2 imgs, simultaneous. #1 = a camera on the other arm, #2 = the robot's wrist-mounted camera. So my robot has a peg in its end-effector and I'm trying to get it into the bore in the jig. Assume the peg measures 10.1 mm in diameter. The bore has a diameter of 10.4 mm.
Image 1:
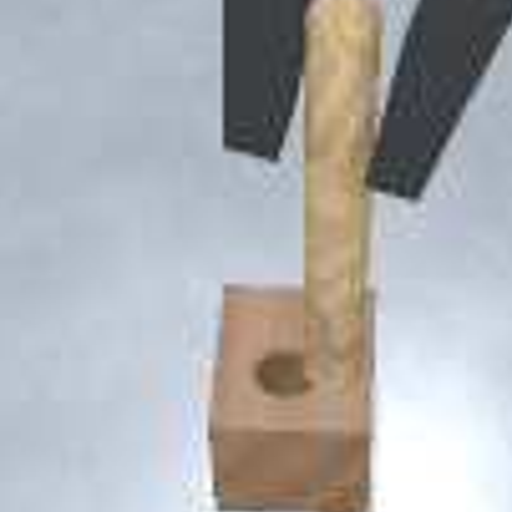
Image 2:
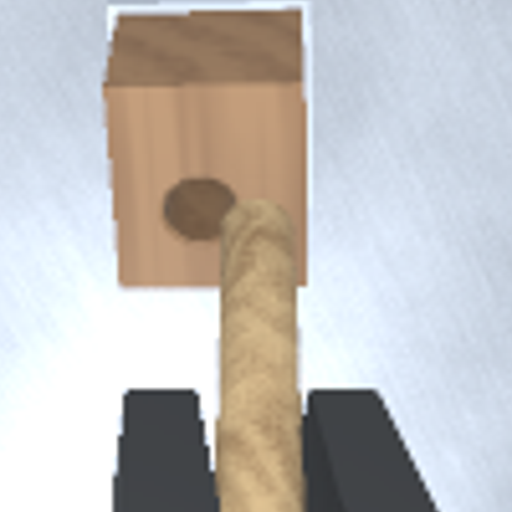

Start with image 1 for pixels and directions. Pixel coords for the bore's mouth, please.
(286, 371)

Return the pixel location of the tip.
(332, 373)

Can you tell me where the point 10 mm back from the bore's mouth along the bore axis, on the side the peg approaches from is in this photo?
(285, 331)

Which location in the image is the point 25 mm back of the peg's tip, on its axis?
(336, 268)

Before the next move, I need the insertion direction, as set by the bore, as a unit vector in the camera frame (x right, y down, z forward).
[0.00, 0.59, 0.81]

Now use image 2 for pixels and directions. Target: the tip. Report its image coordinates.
(257, 224)

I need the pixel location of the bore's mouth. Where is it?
(200, 212)

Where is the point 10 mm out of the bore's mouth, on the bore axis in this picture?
(197, 251)

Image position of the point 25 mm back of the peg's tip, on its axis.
(258, 330)

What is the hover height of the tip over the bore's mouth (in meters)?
0.0014

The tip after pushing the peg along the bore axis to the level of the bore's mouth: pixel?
(257, 219)

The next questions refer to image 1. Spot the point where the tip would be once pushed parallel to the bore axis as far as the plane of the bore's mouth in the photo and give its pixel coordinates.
(332, 378)

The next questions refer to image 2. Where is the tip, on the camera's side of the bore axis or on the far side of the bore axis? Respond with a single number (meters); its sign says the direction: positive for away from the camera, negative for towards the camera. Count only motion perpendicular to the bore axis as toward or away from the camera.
0.0008

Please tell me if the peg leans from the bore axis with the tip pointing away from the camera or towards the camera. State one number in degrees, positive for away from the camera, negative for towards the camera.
0

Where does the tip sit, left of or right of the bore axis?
right

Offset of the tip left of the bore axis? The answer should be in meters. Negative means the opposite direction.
-0.0081
